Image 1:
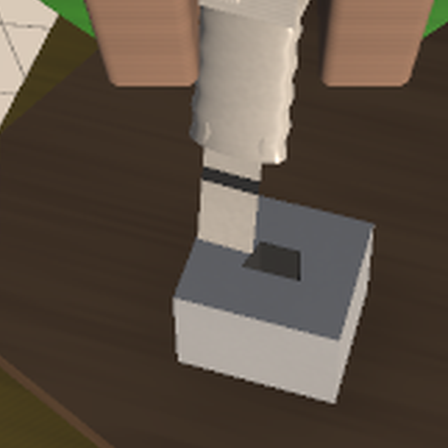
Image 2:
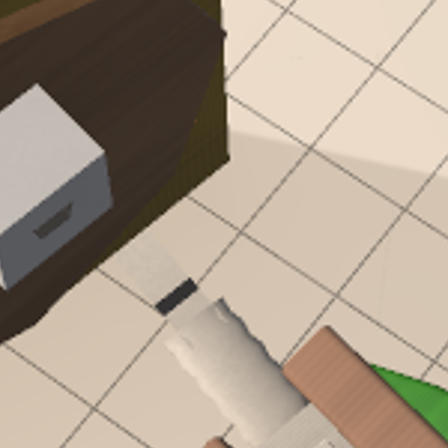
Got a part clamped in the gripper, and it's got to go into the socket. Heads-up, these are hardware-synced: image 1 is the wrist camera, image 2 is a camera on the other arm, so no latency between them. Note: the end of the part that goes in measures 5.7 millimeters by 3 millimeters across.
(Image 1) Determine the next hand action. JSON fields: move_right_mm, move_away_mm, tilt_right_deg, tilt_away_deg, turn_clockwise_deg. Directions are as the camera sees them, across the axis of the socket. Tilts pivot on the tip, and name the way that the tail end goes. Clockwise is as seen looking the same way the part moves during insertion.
{"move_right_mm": 4.7, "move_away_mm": 4.5, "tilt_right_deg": -4, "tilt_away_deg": -11, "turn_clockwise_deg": -2}
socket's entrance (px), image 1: [275, 260]
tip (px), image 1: [229, 236]
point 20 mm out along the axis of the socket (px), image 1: [277, 145]
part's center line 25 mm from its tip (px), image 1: [247, 35]
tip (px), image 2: [128, 246]
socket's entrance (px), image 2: [54, 222]
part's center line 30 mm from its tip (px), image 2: [289, 433]
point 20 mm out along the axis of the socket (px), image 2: [159, 330]
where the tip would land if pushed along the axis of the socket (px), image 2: [70, 186]
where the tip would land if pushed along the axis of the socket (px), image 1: [231, 296]
